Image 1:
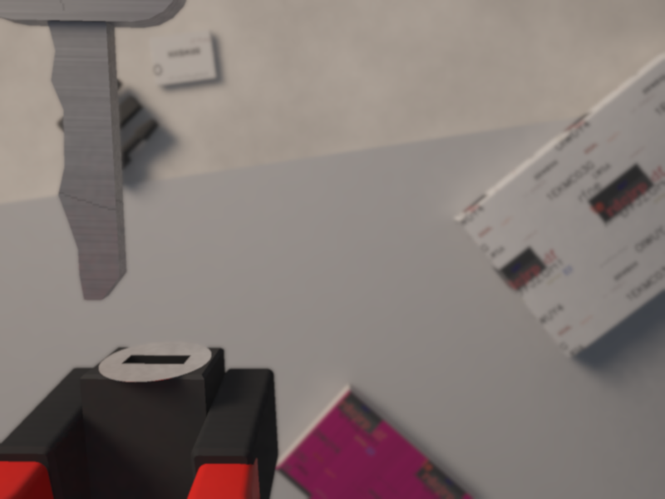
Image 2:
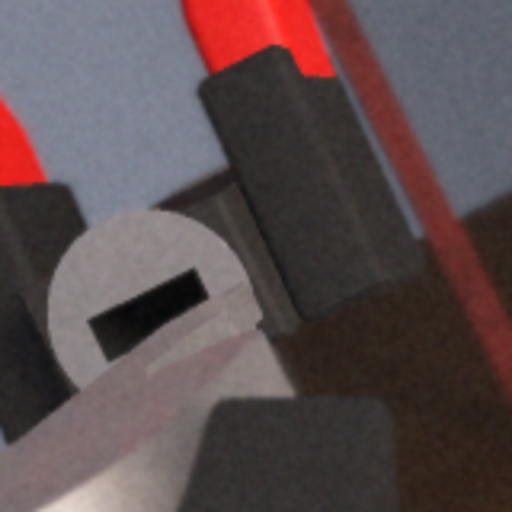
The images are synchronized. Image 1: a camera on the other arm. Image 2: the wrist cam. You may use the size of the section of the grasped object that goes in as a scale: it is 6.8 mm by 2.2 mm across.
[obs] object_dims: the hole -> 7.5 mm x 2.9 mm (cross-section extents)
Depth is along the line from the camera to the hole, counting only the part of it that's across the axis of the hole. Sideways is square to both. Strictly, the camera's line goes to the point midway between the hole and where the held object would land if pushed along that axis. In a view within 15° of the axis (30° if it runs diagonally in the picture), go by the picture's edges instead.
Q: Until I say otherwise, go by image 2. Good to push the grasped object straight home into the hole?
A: No. Tilt the grasped object's rear end 2.1° to the right, pivoting on its leading end. Shift the grasped object 0.69 cm to the left and 0.23 cm toward the bottom of the picture. Then guide it straight in.
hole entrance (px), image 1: (156, 359)
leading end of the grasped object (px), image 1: (96, 298)
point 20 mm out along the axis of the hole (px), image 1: (144, 191)
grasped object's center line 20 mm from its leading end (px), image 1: (86, 126)
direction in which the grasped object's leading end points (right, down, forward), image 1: [-0.02, 0.98, 0.18]
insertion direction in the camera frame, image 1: [0.01, 0.99, 0.17]
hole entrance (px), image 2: (151, 315)
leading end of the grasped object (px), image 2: (238, 305)
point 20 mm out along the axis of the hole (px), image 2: (50, 402)
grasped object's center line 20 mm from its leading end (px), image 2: (131, 398)
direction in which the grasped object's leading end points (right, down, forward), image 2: [0.13, -0.05, 0.99]
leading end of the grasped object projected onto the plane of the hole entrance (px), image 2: (264, 279)
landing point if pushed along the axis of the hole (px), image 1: (101, 356)

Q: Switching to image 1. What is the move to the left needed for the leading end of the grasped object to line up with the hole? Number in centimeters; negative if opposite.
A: -0.61

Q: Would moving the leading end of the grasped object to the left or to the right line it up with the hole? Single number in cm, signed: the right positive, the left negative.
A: +0.61

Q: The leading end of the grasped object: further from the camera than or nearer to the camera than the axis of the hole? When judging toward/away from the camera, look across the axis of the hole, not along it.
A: further

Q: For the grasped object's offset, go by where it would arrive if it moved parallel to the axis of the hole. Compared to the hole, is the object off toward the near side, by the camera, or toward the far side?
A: Toward the far side, 3.9 mm.
